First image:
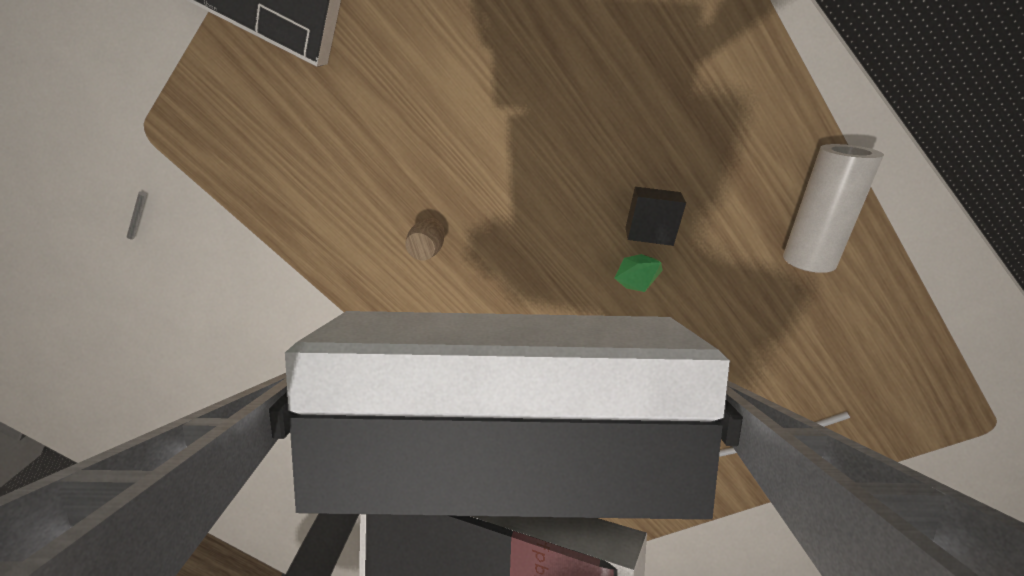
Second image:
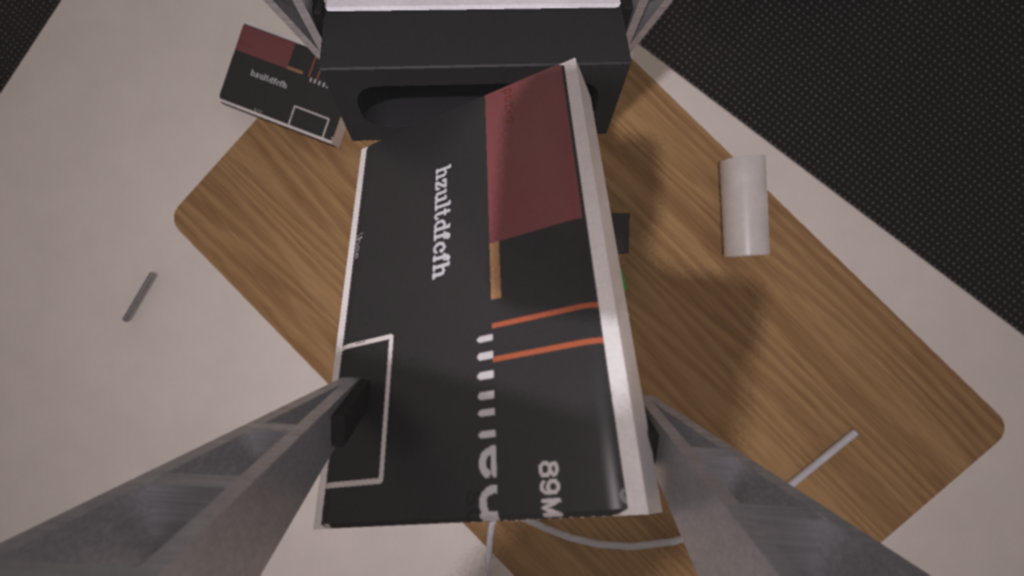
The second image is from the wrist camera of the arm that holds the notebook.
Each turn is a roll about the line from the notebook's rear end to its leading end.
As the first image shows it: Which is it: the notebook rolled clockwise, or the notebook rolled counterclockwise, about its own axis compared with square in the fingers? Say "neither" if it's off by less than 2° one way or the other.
clockwise

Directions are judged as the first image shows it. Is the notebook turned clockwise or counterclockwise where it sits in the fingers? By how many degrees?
clockwise, 27.6°
